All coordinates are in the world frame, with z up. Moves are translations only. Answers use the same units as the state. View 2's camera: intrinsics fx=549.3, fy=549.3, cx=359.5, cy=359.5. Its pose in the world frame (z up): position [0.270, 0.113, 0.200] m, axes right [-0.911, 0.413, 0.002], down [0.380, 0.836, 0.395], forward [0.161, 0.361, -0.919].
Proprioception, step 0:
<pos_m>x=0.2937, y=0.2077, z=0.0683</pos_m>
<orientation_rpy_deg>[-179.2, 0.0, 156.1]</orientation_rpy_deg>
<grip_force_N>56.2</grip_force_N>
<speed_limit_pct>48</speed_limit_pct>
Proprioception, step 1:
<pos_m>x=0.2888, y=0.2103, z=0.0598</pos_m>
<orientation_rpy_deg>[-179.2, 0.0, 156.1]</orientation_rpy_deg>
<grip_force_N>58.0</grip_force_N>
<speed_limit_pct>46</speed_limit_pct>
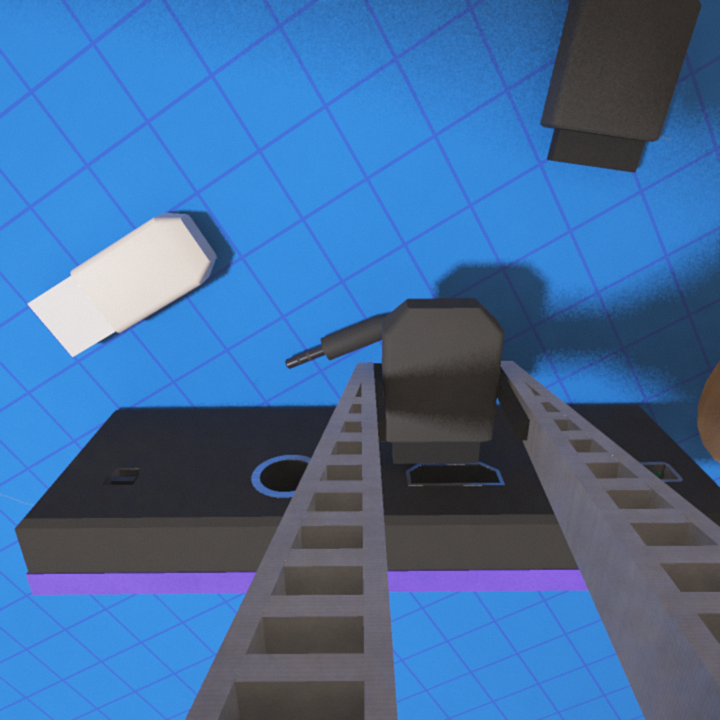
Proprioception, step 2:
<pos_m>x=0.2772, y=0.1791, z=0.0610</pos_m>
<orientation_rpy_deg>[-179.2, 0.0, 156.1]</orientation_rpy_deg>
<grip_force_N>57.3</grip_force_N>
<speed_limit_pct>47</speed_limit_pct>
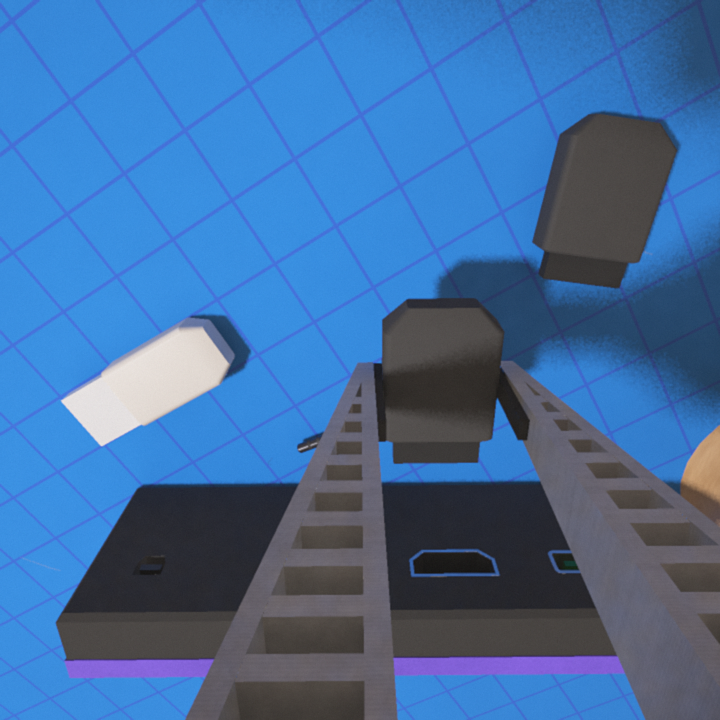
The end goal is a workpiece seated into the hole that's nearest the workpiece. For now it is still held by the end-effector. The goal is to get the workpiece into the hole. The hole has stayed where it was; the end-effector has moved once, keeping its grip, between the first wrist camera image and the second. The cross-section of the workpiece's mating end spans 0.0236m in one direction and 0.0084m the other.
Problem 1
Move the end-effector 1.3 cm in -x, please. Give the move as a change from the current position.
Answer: x=-0.0130, y=0.0000, z=0.0000
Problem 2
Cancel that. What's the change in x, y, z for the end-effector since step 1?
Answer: x=-0.0116, y=-0.0312, z=0.0012
